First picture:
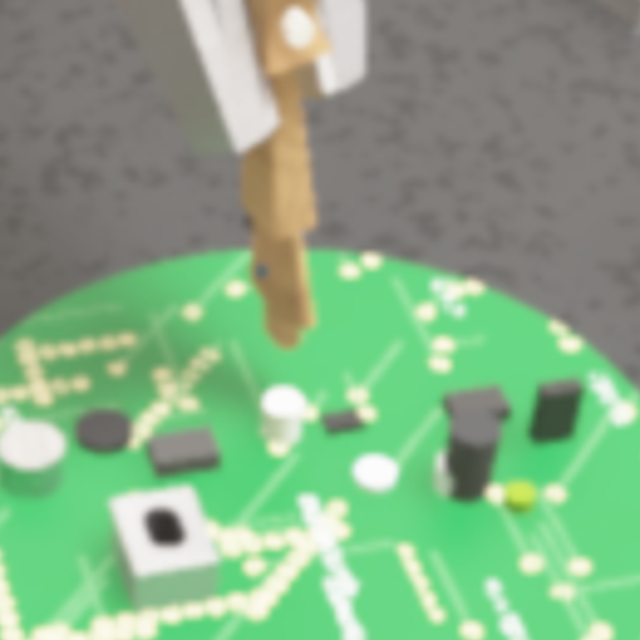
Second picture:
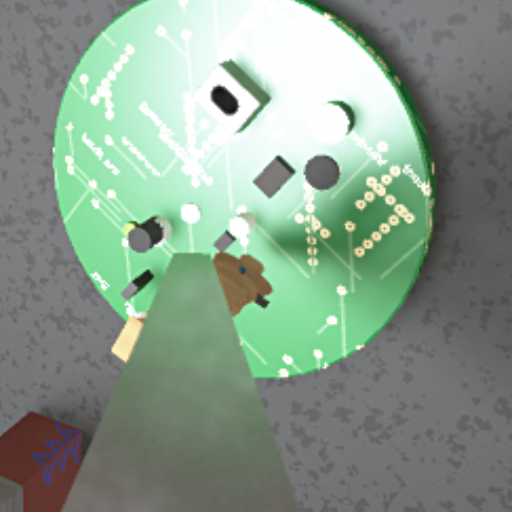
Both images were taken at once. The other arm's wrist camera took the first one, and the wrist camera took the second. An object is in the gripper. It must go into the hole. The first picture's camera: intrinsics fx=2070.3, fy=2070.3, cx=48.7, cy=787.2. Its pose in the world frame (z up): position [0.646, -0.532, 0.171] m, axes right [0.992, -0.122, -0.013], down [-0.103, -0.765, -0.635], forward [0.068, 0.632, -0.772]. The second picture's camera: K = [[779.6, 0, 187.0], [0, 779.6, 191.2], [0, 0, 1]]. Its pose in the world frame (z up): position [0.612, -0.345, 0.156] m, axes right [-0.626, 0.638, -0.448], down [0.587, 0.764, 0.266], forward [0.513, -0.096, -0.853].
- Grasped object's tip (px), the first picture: [282, 335]
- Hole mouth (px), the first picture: [164, 527]
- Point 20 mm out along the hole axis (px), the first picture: [170, 383]
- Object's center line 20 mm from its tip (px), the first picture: [276, 192]
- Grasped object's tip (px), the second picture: [252, 264]
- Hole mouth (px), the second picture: [224, 100]
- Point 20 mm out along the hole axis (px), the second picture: [179, 119]
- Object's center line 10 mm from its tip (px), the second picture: [237, 279]
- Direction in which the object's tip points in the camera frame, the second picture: [0.37, -0.21, 0.90]
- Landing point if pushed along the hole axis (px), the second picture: [254, 261]
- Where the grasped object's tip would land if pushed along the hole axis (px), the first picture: [282, 345]

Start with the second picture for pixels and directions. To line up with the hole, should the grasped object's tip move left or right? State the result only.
Left

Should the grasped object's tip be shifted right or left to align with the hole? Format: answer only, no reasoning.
Left

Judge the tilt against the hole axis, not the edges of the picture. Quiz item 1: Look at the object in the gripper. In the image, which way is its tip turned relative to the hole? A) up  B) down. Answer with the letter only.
B

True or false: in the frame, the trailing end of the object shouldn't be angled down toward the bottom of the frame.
False

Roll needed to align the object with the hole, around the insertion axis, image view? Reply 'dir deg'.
cw 12

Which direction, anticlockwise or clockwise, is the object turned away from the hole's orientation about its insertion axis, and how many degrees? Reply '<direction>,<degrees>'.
anticlockwise,12

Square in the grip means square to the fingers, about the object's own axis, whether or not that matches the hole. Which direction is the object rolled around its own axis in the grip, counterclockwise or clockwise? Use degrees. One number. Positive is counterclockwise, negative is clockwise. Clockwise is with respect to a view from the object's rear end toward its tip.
-24

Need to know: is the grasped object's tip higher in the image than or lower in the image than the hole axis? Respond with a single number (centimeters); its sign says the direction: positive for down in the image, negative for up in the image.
+3.36

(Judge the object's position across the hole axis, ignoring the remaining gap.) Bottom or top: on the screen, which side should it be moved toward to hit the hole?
top

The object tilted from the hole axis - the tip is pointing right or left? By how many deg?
5° left

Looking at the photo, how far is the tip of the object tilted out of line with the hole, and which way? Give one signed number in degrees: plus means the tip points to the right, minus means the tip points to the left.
-5°
